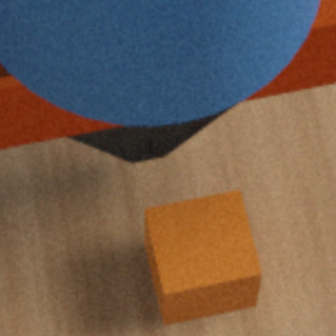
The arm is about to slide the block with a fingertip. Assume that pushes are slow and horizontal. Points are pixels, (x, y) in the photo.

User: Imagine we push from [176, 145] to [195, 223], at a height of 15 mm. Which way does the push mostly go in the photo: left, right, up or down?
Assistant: down

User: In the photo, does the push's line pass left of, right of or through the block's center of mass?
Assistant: Through it

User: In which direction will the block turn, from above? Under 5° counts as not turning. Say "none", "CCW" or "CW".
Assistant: none
